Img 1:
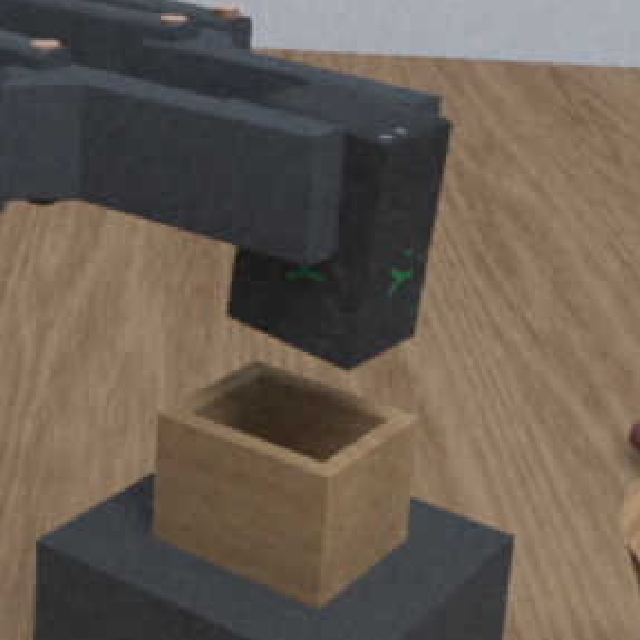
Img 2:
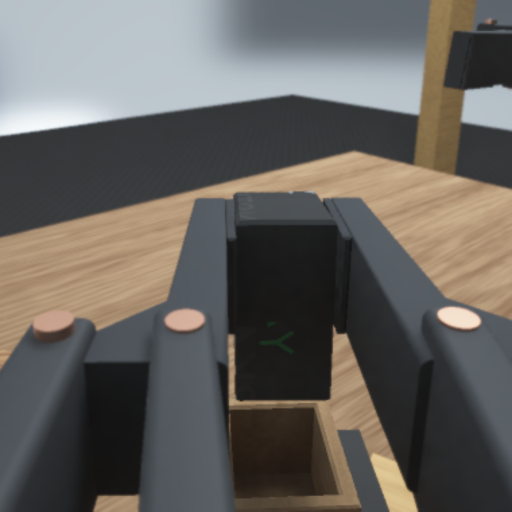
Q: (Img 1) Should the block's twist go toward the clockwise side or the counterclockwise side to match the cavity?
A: counterclockwise

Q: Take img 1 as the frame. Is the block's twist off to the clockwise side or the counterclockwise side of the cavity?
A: clockwise

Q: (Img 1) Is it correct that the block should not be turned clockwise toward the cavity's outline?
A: Yes

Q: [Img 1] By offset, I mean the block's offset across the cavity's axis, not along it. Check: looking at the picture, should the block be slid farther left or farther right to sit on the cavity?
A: Farther left

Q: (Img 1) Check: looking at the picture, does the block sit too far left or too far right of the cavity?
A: Too far right

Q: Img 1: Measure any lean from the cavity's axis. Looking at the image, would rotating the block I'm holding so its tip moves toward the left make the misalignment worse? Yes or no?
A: Yes

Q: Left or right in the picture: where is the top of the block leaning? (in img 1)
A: Right

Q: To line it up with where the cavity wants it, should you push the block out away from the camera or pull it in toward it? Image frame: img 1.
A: Push out

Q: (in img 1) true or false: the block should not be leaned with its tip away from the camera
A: true

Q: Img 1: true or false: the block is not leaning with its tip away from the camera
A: false

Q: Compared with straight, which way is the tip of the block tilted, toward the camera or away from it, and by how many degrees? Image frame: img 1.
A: Away from the camera, 3°
